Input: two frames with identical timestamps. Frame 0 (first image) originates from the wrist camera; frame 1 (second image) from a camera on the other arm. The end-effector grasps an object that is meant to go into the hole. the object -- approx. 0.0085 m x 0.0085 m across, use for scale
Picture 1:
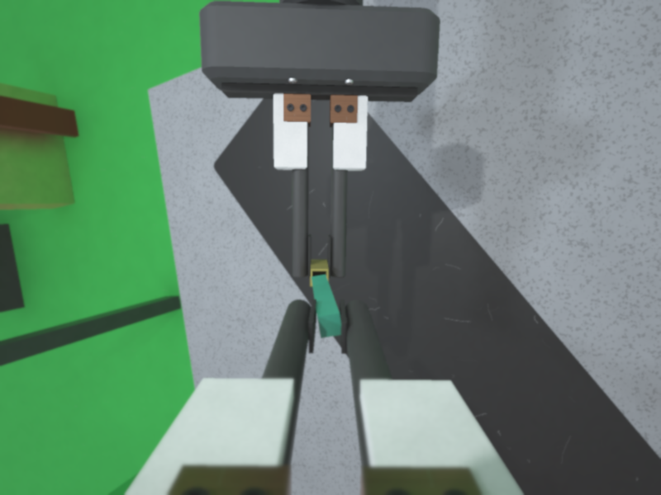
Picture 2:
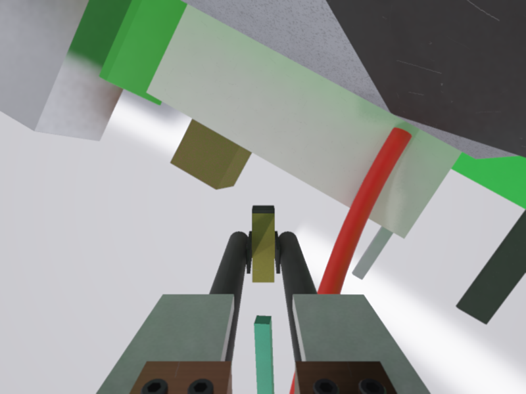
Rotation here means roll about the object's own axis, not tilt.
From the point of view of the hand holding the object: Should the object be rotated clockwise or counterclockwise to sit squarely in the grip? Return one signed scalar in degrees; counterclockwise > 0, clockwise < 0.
-9
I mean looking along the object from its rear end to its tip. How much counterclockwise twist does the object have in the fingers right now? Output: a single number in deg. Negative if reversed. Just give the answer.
+9
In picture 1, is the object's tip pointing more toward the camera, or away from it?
Away
